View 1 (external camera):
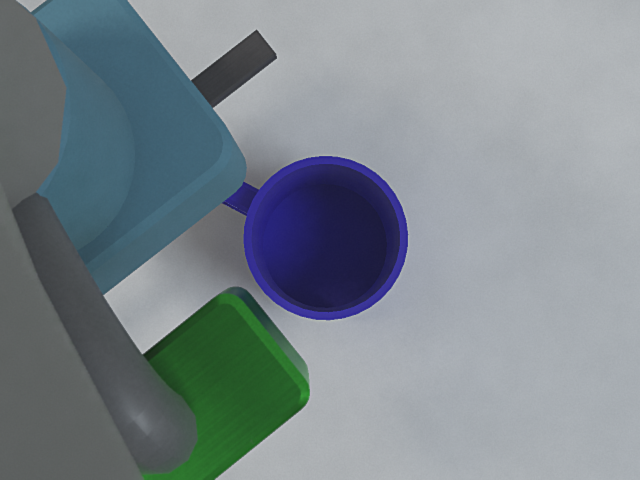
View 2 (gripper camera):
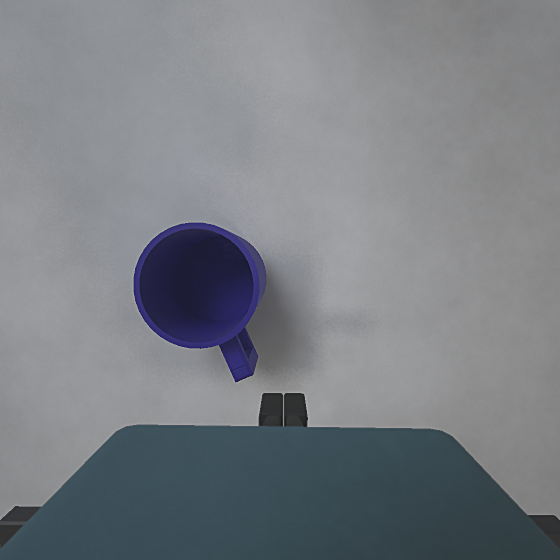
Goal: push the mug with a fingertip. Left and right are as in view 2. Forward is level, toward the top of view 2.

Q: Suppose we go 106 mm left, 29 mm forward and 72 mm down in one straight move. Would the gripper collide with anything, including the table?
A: Yes.
